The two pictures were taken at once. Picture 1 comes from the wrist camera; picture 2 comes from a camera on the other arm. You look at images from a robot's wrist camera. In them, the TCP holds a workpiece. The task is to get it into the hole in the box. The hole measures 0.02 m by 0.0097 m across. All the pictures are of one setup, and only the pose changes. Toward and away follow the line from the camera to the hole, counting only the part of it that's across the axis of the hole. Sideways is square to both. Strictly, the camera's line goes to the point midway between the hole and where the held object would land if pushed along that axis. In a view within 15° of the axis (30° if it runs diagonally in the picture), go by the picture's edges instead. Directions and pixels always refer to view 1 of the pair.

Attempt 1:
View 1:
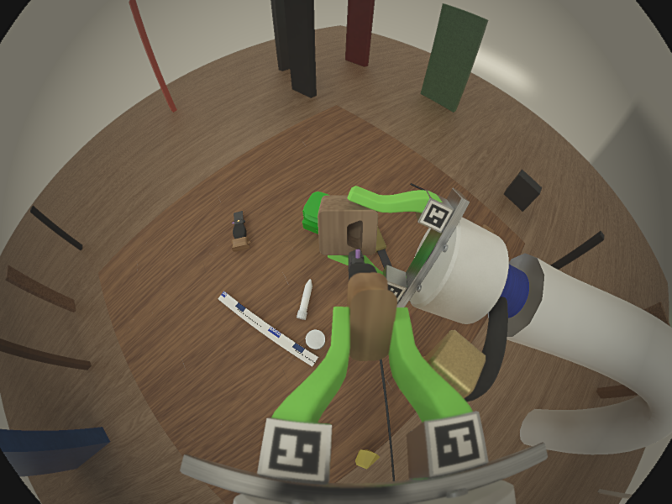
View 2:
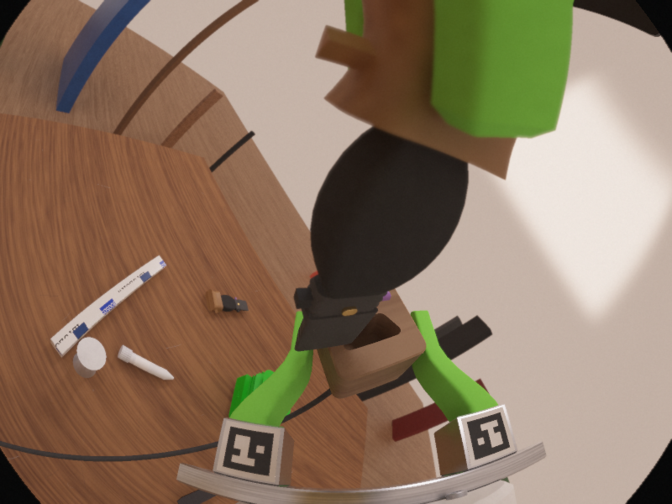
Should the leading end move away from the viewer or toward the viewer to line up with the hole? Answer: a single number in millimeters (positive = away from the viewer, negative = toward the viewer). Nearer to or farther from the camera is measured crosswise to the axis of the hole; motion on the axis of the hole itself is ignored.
-16.2
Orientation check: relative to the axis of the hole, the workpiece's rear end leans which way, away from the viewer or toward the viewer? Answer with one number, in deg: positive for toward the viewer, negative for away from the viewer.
13
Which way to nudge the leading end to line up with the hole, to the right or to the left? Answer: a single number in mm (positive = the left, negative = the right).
-1.9

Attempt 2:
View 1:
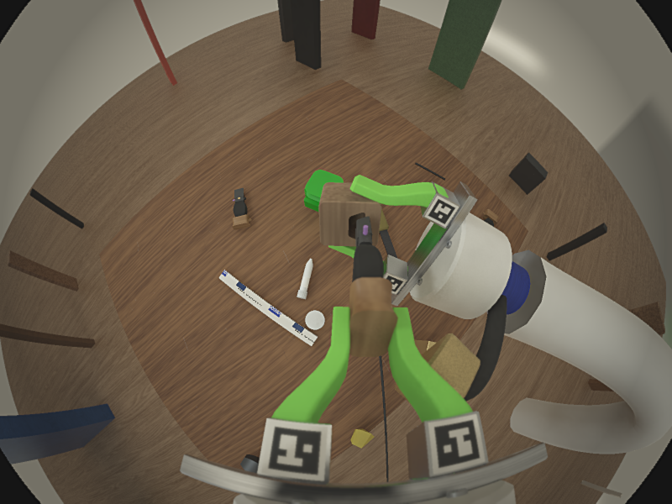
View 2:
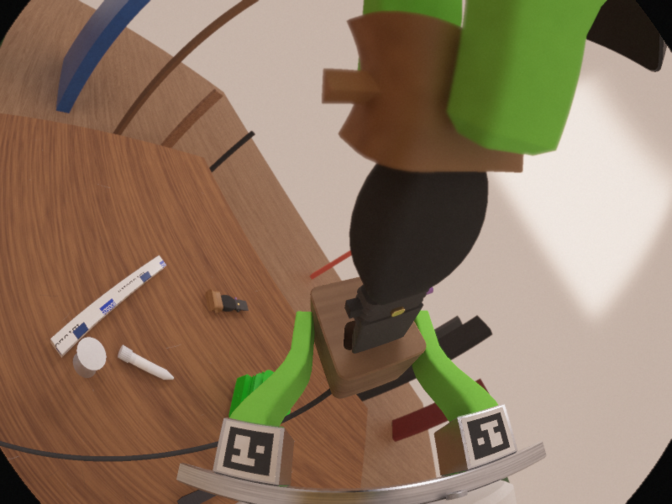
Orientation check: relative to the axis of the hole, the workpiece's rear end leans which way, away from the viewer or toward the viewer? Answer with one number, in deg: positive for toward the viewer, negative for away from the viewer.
0
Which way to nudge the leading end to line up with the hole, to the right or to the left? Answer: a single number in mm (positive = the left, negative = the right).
3.3

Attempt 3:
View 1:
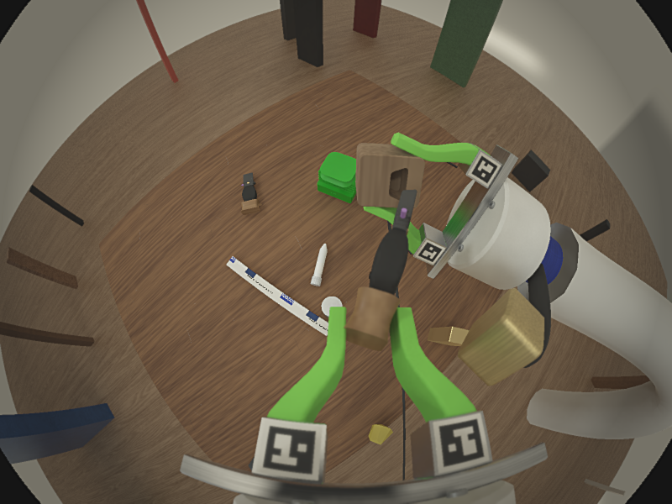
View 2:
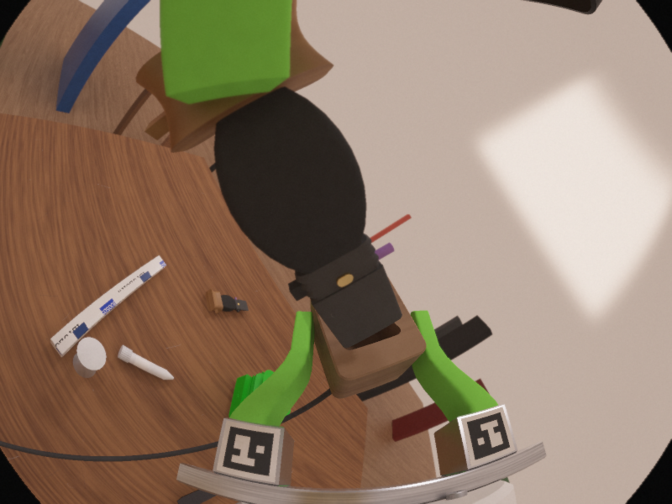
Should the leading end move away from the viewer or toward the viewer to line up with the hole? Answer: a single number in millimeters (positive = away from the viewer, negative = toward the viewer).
-5.0
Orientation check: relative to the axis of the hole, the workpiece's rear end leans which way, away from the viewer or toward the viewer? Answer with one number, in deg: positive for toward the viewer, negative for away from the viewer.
-9
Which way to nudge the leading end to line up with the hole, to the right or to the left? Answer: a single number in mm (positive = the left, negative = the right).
0.8

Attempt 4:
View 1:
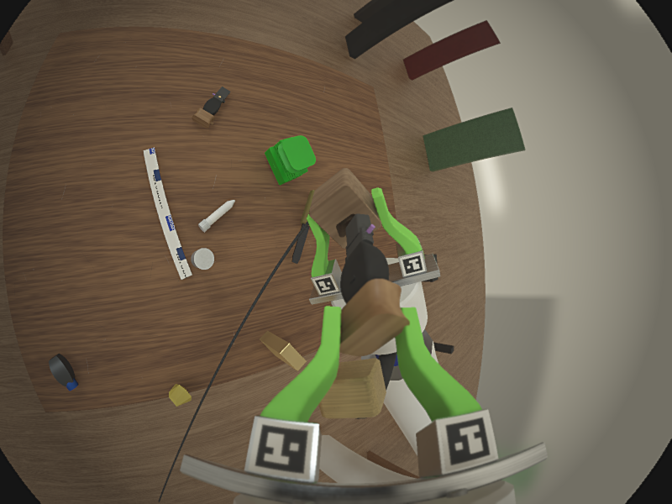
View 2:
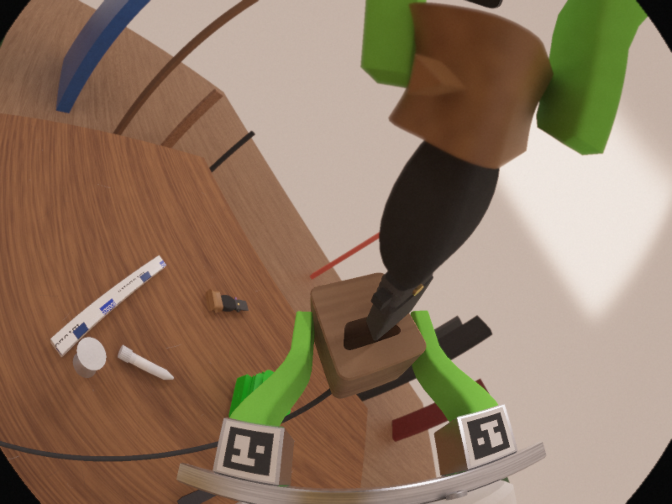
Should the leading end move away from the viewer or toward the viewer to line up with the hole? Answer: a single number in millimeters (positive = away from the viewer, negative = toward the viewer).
3.3
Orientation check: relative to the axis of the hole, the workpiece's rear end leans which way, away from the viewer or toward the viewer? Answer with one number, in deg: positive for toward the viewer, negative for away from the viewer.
-3
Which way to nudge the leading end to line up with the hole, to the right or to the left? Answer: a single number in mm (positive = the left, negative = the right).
4.0
